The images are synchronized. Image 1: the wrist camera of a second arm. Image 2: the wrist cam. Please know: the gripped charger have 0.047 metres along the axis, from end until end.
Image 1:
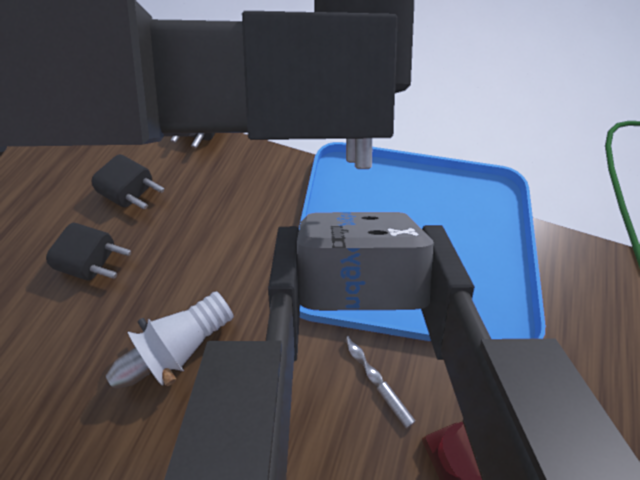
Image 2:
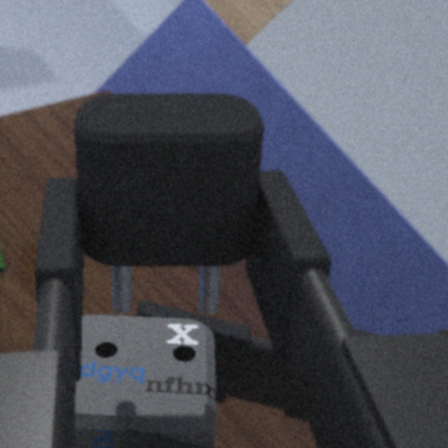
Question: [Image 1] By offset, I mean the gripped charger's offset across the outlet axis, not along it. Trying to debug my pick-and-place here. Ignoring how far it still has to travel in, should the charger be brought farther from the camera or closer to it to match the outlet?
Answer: Farther
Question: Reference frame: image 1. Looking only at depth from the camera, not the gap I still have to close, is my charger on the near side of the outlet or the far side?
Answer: It's on the near side.
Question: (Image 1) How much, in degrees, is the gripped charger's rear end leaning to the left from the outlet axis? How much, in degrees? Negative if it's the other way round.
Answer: 0
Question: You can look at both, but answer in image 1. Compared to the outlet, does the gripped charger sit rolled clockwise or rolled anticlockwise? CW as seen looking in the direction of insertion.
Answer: Anticlockwise
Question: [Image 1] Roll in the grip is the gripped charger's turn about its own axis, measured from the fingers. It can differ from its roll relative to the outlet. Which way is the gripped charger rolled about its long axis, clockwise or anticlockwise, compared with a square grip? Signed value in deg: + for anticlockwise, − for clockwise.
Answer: -4
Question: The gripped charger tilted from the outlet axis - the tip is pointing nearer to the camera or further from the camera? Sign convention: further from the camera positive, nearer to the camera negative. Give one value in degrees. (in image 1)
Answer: 0
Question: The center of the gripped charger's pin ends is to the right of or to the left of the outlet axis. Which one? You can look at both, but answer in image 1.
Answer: Left
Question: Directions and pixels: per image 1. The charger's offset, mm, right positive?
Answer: -4.8 mm
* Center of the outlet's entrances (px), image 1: [373, 224]
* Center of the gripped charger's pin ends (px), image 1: [357, 165]
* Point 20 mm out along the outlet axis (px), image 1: [375, 156]
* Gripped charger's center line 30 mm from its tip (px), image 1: [359, 47]
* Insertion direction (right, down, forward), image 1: [0.01, 0.97, 0.26]
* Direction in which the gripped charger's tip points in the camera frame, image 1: [0.01, 0.97, 0.26]
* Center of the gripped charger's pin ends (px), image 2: [165, 308]
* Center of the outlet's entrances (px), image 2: [145, 351]
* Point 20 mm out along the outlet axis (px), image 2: [144, 285]
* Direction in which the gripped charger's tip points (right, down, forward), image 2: [0.01, 0.88, 0.47]
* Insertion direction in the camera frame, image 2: [0.01, 0.88, 0.47]
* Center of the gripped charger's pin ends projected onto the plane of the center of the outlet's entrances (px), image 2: [164, 368]
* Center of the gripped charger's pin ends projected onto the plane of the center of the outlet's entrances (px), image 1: [356, 228]
